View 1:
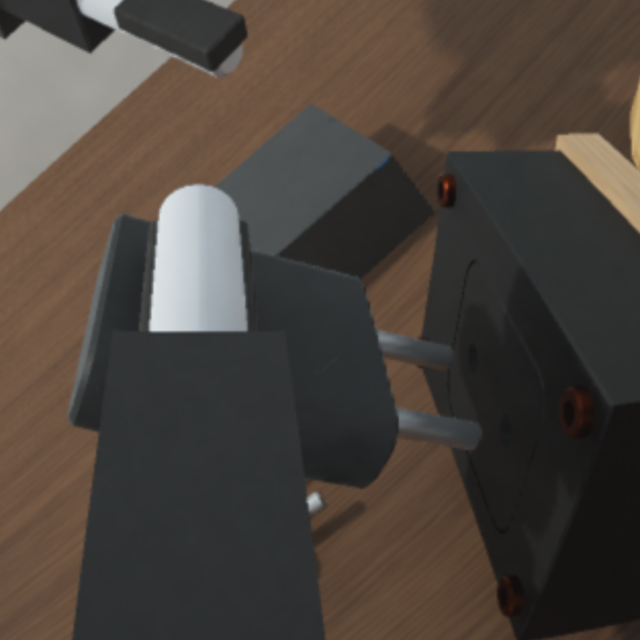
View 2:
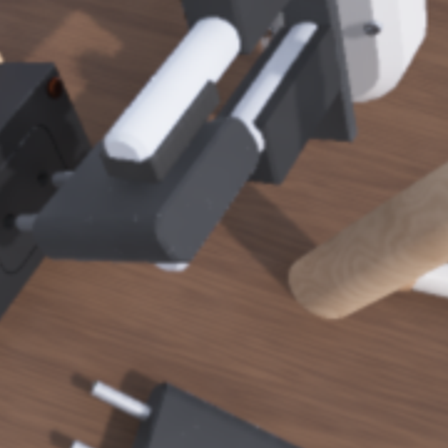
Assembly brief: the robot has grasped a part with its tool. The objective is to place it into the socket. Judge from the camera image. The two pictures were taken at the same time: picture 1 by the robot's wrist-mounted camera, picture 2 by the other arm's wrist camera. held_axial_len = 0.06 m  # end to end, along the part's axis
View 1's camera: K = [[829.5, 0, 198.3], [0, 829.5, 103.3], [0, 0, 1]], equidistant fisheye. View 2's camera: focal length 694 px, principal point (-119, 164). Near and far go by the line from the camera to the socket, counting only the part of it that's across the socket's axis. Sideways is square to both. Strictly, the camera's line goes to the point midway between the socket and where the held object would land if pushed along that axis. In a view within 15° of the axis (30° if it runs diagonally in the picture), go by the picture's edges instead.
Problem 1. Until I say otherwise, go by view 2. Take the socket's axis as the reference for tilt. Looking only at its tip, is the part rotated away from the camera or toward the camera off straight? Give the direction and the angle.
Away from the camera, 14°
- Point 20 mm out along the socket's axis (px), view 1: (368, 400)
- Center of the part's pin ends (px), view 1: (462, 395)
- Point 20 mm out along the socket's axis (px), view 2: (82, 210)
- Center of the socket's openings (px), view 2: (26, 199)
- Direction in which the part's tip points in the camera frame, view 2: [-0.45, 0.10, 0.89]
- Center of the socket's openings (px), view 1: (488, 393)
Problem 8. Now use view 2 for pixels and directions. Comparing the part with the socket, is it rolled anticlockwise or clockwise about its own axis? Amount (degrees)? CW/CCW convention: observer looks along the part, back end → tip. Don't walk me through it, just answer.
Clockwise, 3°
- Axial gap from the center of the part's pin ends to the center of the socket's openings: 4.7 mm
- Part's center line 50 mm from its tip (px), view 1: (159, 326)
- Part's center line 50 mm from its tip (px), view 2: (176, 190)
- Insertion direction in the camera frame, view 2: [-0.62, -0.12, 0.77]
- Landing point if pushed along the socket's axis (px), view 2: (26, 198)
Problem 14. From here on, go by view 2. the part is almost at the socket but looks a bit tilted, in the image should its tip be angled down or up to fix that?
its tip should be angled up.
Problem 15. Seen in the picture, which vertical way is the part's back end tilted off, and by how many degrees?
Up, 10°
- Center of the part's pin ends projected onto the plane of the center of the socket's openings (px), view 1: (489, 393)
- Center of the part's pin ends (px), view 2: (39, 201)
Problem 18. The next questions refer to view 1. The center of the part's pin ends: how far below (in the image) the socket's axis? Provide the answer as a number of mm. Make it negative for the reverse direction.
0.1
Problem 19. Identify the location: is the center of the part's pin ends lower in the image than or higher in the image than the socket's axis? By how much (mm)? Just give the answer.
Lower, 0.1 mm
